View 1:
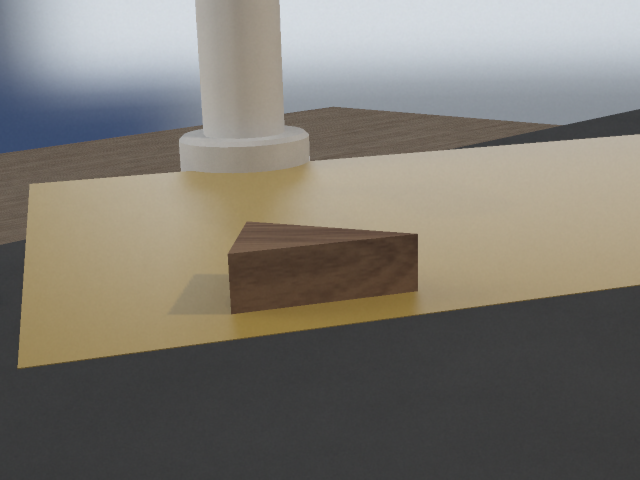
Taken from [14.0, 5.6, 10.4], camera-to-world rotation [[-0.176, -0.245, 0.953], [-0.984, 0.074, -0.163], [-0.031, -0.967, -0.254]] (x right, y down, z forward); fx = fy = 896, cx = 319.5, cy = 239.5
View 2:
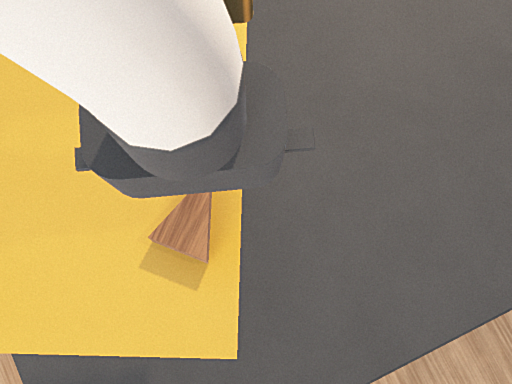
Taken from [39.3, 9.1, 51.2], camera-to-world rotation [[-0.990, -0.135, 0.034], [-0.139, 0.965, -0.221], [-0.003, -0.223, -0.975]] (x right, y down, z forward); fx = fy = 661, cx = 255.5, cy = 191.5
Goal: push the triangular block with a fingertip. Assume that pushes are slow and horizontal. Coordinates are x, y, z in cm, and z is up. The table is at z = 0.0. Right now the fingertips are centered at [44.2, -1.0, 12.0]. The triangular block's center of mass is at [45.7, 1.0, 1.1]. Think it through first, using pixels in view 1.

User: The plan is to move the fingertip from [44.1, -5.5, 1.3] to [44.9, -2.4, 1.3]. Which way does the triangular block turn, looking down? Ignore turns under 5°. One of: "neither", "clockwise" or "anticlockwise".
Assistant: Center of mass: [298, 264]
Path: [480, 256] to [394, 257]
The line of the push goes through the center of mass.
That leaves almost no lever to turn it.
Answer: neither
